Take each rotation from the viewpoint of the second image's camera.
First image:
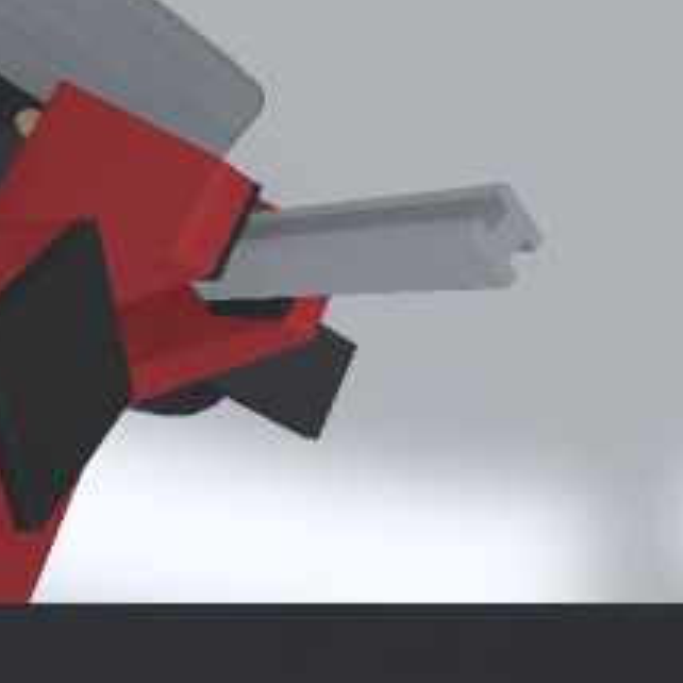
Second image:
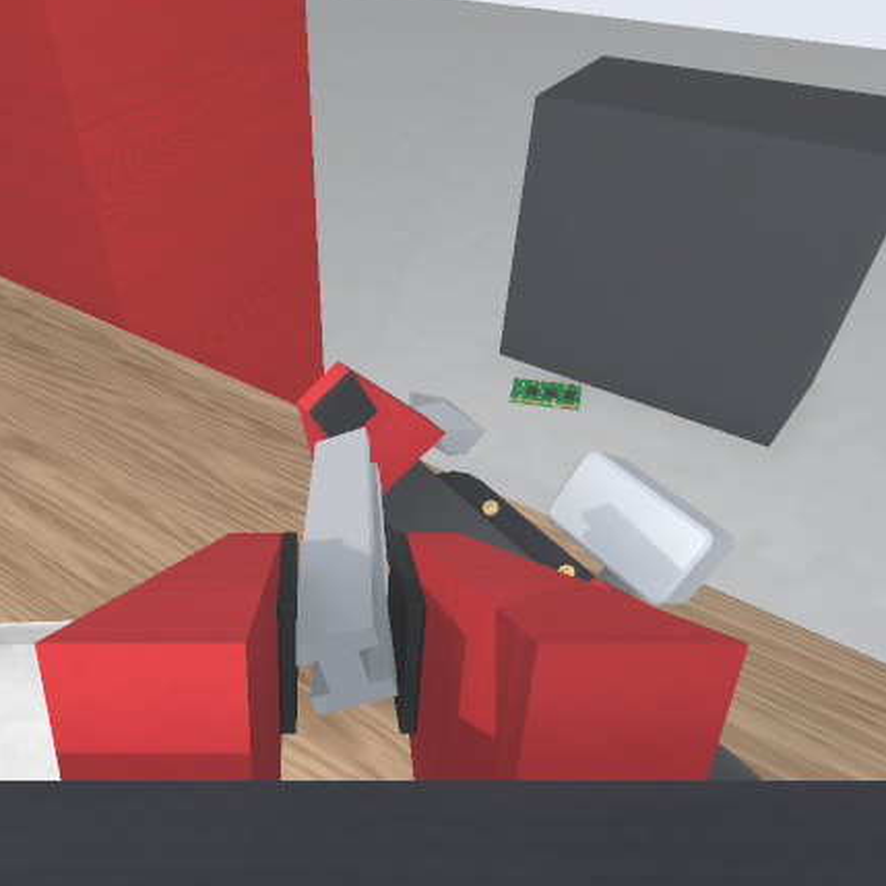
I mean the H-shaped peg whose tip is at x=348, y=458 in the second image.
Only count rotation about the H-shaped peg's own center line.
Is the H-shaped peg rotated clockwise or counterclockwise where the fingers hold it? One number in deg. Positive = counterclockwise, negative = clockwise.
+19
